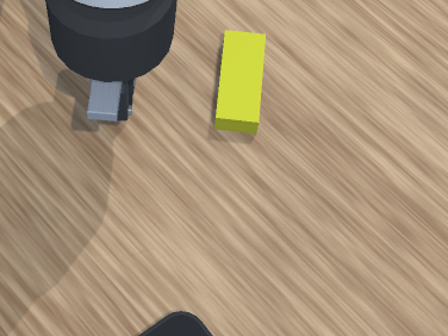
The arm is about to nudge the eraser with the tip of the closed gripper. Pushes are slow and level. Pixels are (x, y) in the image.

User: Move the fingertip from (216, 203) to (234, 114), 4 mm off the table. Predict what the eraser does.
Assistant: It slides along with almost no turn.
